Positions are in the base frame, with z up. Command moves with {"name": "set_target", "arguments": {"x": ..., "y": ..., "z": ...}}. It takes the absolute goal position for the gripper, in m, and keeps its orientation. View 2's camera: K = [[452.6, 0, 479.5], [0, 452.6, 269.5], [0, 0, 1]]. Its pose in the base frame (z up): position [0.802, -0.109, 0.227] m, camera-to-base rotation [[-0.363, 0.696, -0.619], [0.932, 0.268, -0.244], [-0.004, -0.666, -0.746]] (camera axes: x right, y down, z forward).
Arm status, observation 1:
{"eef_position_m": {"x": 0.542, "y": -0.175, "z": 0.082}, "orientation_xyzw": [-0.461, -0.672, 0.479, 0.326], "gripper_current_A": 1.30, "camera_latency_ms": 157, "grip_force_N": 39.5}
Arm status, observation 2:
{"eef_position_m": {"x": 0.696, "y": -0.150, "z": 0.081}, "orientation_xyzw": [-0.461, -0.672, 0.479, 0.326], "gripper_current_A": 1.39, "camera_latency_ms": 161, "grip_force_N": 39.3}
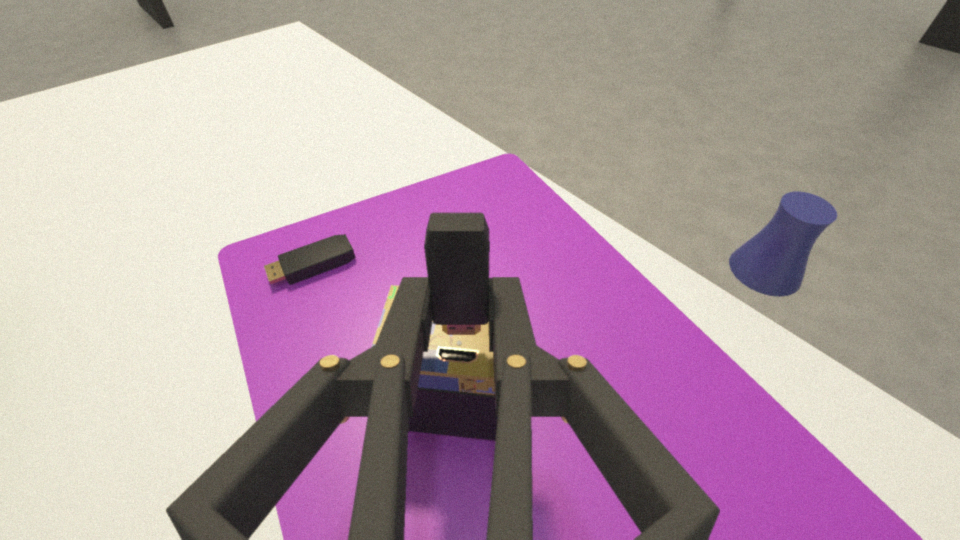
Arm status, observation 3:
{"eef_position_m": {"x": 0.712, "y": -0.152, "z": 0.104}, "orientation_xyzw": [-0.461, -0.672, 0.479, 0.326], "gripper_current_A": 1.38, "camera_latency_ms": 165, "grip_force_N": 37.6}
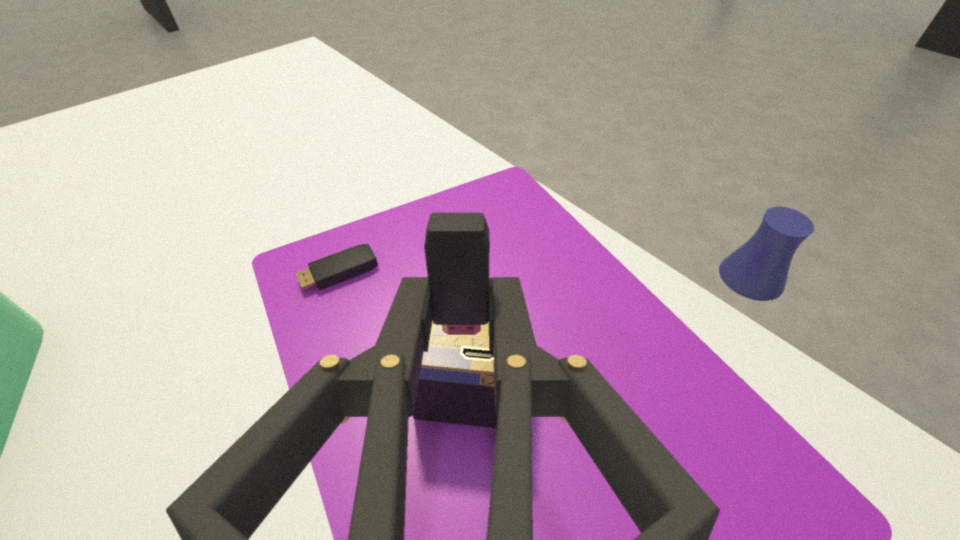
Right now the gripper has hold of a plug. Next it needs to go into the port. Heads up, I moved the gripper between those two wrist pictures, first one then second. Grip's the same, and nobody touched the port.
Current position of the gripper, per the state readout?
{"x": 0.712, "y": -0.152, "z": 0.104}

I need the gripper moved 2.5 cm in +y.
{"name": "set_target", "arguments": {"x": 0.712, "y": -0.127, "z": 0.104}}
